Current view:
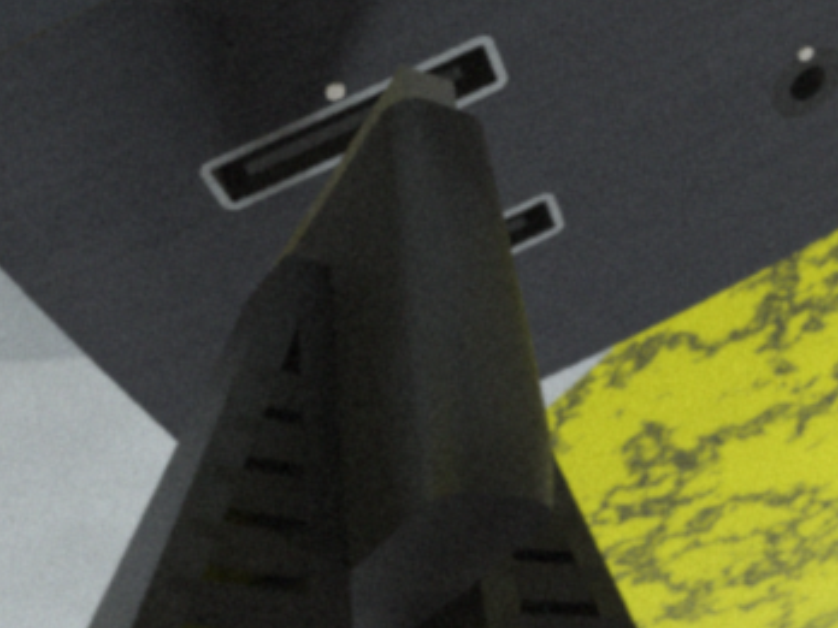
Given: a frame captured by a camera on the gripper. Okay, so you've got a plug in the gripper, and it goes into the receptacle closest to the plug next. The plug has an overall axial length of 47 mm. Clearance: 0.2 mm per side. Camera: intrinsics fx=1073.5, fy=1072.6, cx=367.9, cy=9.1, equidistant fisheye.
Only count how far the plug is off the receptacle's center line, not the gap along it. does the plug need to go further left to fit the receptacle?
no
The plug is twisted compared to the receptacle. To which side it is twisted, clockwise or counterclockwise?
Counterclockwise
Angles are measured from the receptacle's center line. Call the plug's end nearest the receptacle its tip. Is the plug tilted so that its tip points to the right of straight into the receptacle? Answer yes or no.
yes
